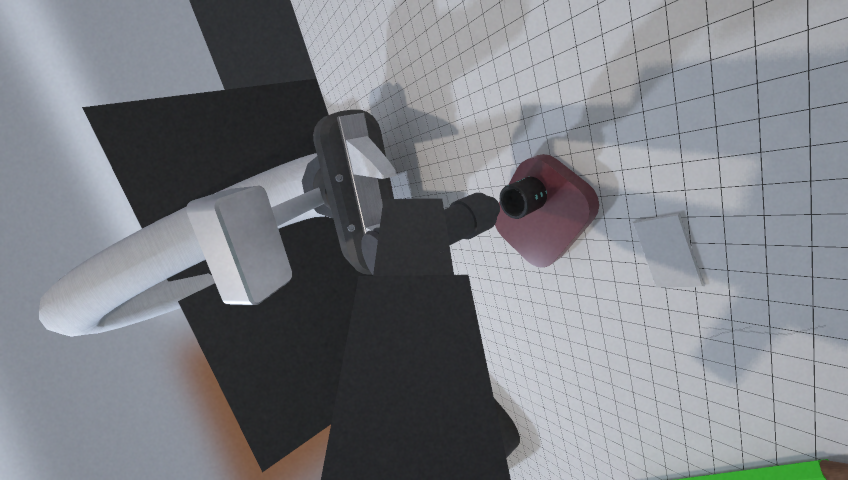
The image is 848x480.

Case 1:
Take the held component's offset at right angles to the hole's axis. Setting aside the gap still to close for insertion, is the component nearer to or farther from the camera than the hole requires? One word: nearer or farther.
farther
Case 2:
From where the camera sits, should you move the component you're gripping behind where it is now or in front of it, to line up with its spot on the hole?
In front
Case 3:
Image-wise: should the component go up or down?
Down
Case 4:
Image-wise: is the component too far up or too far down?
Too far up
